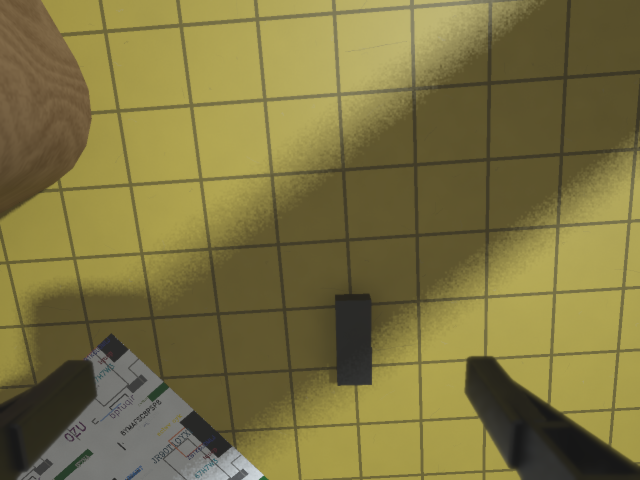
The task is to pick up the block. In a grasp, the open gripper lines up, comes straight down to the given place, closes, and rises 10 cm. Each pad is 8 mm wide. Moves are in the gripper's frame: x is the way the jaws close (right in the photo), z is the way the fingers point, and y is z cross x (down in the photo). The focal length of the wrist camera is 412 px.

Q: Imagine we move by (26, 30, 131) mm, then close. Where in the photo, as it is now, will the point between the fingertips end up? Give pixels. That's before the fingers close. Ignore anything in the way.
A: (349, 303)

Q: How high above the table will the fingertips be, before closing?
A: 7 mm

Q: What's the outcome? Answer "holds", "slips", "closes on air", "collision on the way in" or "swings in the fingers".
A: holds

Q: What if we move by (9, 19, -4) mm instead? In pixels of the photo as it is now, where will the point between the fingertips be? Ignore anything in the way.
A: (314, 452)

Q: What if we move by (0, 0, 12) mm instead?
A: (284, 353)

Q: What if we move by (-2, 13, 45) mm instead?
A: (286, 342)
